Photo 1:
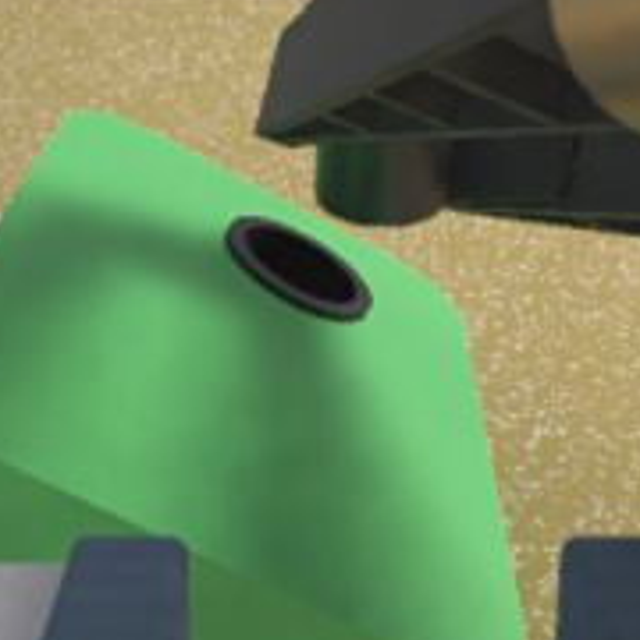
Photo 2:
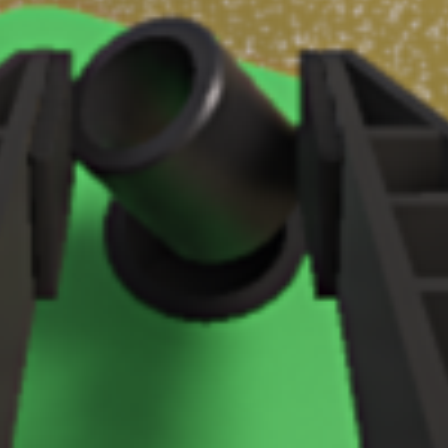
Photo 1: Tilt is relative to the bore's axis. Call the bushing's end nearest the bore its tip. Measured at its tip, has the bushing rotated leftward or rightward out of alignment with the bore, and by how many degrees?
Rightward, 26°
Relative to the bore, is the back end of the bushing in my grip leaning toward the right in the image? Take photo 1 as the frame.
No
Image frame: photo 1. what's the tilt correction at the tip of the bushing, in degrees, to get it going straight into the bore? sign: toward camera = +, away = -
+16°
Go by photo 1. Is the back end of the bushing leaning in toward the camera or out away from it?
toward
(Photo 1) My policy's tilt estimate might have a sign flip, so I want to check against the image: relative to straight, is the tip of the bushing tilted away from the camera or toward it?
The tip is tilted away from the camera.
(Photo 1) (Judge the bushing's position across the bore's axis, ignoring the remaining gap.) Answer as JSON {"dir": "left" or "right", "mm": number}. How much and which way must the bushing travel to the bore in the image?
{"dir": "left", "mm": 3}
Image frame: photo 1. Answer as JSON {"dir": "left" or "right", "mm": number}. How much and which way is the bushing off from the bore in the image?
{"dir": "right", "mm": 3}
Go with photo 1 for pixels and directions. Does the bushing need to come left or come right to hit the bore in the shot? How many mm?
Left, 3 mm
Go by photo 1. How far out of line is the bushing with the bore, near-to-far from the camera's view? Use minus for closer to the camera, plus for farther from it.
-2 mm
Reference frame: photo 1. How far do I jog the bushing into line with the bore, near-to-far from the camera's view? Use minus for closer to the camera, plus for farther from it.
+2 mm
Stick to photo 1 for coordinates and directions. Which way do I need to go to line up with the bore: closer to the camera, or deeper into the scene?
Deeper into the scene.
